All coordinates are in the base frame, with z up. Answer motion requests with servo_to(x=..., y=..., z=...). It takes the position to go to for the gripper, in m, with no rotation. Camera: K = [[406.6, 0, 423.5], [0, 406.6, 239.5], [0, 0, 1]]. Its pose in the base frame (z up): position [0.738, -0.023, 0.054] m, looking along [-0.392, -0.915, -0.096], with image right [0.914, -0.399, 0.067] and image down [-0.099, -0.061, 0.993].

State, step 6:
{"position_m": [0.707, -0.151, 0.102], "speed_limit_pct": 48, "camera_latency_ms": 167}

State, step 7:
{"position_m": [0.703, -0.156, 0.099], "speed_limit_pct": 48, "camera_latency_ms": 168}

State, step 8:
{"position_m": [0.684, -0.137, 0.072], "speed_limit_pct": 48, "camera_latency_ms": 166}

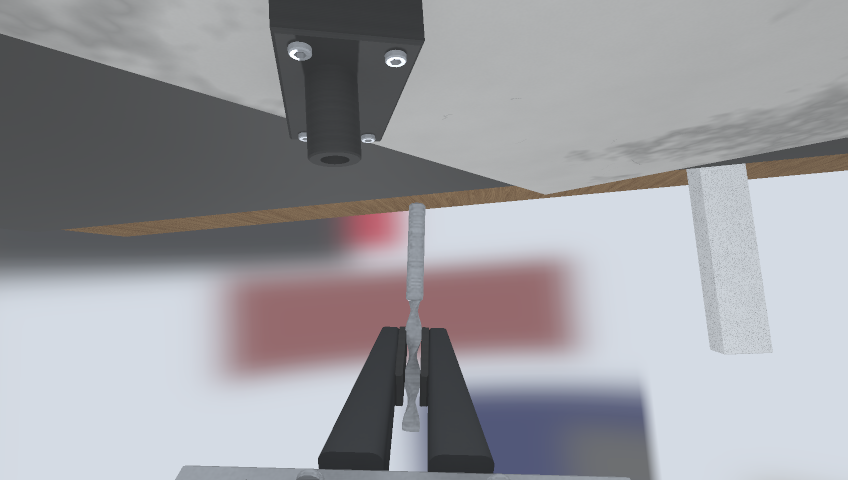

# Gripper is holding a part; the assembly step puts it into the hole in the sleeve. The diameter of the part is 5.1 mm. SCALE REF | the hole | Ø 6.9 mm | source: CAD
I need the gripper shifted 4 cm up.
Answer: servo_to(x=0.684, y=-0.137, z=0.112)
